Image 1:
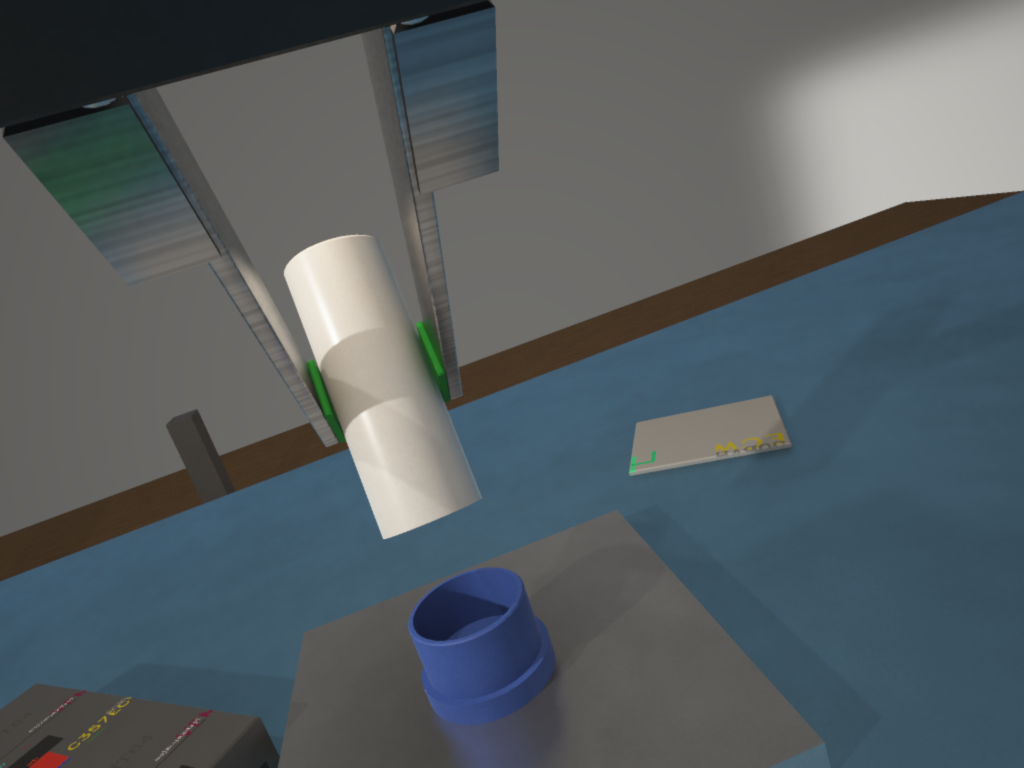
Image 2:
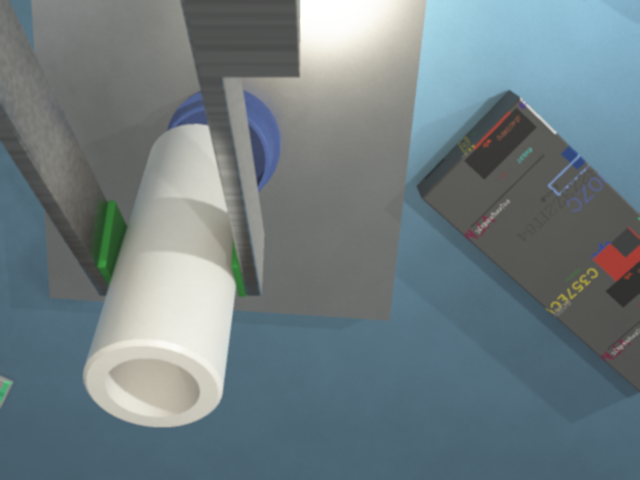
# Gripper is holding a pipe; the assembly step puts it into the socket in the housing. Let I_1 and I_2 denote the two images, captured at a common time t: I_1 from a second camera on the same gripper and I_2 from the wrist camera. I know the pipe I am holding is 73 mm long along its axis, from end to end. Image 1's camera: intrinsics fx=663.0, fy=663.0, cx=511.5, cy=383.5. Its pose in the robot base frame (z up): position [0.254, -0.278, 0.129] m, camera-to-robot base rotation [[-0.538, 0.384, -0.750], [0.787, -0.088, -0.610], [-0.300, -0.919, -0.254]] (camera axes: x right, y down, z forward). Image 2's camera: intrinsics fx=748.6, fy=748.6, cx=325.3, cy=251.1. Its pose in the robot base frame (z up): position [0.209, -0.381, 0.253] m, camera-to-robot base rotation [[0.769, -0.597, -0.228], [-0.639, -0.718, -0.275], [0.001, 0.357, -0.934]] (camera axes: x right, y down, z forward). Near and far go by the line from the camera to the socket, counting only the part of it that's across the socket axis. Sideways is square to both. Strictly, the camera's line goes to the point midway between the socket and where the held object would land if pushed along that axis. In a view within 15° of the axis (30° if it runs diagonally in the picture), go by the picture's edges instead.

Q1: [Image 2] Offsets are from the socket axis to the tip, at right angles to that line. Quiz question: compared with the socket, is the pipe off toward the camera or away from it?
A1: Toward it
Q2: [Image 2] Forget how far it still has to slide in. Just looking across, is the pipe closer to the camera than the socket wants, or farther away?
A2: closer
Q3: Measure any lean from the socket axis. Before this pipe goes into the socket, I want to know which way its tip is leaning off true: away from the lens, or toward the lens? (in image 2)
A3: Toward the lens
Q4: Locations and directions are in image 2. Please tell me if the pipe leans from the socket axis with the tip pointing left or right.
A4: left
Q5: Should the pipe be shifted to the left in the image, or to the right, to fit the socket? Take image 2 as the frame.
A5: It should be shifted to the right.
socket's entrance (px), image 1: (465, 602)
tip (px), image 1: (433, 518)
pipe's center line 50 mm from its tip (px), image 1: (363, 336)
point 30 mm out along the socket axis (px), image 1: (428, 505)
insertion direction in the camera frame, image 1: [0.30, 0.92, 0.25]
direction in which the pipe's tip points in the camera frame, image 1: [0.37, 0.92, -0.10]
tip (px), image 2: (200, 167)
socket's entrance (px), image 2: (215, 159)
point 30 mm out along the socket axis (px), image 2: (200, 187)
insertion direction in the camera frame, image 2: [0.00, -0.36, 0.93]
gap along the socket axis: 28.5 mm
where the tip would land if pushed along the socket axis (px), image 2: (214, 143)
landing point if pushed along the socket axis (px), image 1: (469, 612)
